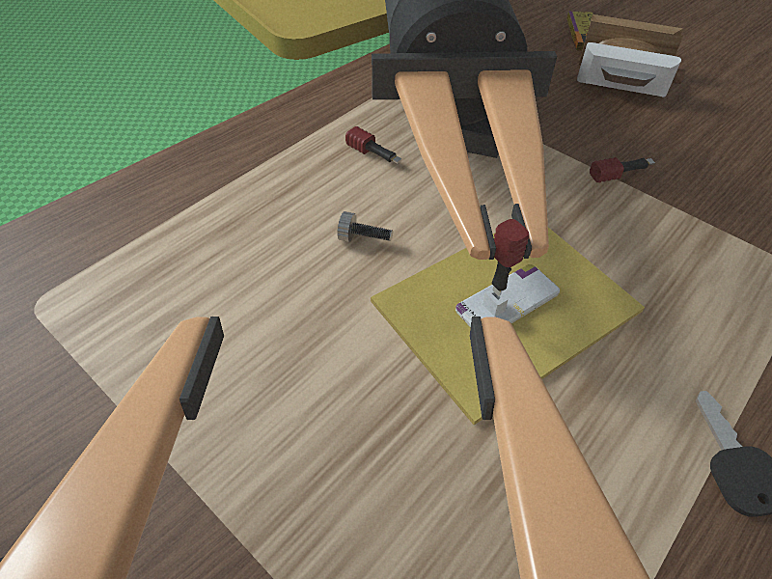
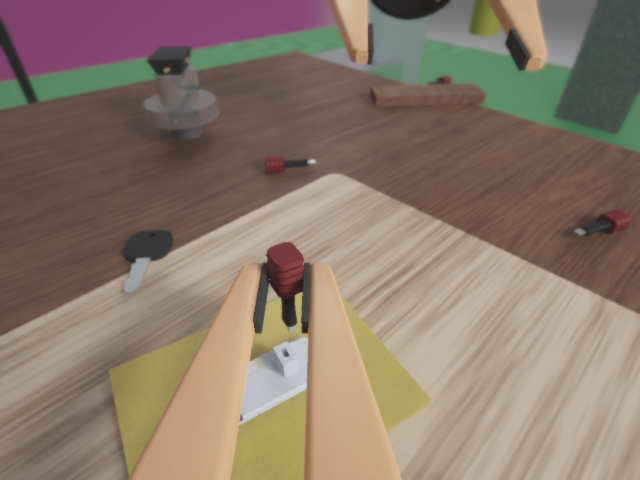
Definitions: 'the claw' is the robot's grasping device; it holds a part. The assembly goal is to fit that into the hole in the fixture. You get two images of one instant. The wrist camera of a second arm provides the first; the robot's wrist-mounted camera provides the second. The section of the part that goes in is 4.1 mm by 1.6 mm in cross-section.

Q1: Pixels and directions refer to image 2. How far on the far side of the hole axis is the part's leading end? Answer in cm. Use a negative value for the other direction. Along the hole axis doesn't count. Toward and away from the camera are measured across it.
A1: 0.44
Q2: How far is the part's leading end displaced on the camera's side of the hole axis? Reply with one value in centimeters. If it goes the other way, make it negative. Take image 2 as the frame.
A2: -0.44
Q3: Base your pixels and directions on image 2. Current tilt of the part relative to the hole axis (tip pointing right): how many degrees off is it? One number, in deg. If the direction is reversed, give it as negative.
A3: -0.1
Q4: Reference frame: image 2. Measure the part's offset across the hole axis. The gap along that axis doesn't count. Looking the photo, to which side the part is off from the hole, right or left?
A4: Right
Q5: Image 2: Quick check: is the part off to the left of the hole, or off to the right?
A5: It's off to the right.
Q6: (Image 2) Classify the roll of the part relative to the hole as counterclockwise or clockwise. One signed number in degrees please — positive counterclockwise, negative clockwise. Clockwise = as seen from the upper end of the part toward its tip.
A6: 0.0
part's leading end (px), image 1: (497, 293)
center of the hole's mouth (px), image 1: (496, 295)
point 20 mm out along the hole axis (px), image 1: (504, 264)
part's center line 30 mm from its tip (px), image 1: (510, 242)
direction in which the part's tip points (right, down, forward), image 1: [-0.02, 0.64, 0.77]
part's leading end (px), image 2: (290, 329)
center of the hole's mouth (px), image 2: (285, 352)
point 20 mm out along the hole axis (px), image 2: (282, 316)
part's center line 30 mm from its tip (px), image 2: (285, 268)
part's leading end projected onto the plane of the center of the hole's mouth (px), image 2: (291, 342)
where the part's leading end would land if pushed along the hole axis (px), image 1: (494, 304)
